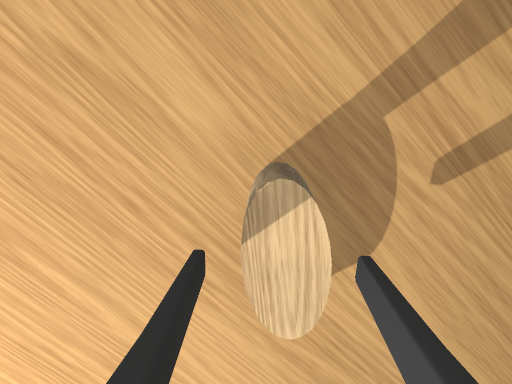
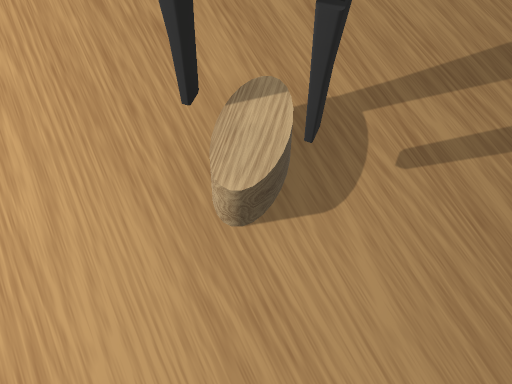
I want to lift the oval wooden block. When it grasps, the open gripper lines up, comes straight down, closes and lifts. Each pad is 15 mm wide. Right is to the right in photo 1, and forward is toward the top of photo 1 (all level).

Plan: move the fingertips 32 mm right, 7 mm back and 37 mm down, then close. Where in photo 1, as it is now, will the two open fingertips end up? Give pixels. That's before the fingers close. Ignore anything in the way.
[270, 239] and [389, 244]

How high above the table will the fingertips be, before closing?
5 mm

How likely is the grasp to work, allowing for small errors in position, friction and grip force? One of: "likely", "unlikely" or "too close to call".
unlikely

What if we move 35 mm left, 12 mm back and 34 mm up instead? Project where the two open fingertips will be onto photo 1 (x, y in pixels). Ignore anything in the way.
[97, 338] and [288, 347]
